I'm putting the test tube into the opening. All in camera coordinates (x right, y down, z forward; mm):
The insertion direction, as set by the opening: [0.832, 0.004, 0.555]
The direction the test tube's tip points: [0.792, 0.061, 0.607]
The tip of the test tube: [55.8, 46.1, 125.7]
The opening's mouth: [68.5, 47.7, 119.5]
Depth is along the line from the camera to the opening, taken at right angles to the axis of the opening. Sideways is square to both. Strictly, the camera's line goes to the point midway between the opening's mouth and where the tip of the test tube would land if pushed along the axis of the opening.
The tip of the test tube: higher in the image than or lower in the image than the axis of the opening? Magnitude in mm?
Higher, 8.2 mm
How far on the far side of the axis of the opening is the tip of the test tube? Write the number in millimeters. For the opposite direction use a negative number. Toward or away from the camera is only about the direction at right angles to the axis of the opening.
+9.2
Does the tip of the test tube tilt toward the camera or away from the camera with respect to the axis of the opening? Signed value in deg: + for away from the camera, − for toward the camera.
+5
